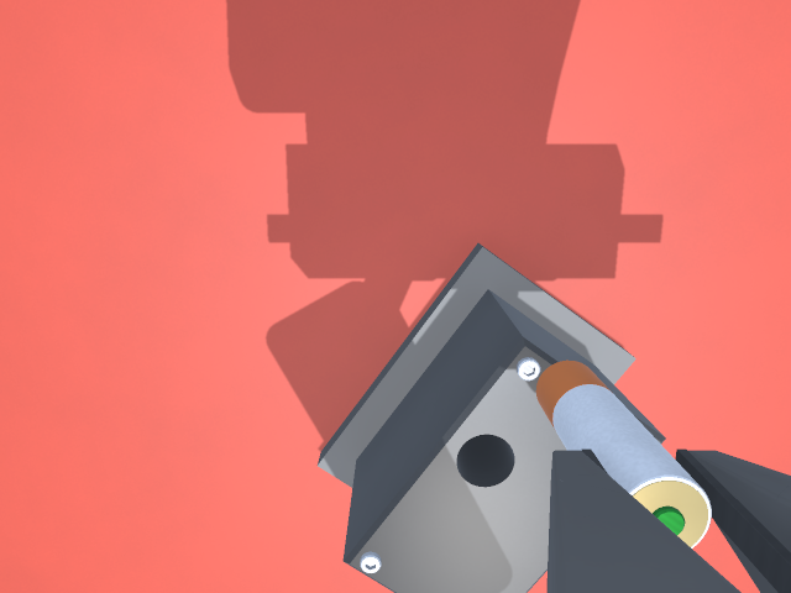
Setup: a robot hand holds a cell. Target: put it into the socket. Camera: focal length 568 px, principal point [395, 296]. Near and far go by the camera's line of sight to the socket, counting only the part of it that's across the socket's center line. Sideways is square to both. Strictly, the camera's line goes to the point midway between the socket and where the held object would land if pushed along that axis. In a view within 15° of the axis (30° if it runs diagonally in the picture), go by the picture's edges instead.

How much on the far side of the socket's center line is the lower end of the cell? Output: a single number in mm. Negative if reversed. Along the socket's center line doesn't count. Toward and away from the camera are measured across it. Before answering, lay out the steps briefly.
Tip at [566, 388], socket at [485, 461]
Gap along the axis ≈ 8.1 mm
Pushed straight in, it lands at [556, 375]
Its miss has a component of 48.7 px closer to the camera
Scale that way ≈ 3.63 px/mm
Offset = 48.7 / 3.63 = 13.4 mm
So: -13.4
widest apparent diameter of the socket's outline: 58 px
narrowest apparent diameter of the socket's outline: 52 px
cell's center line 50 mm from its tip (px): [664, 519]
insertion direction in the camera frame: [0.00, -0.23, 0.97]
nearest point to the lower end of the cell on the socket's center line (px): [490, 478]
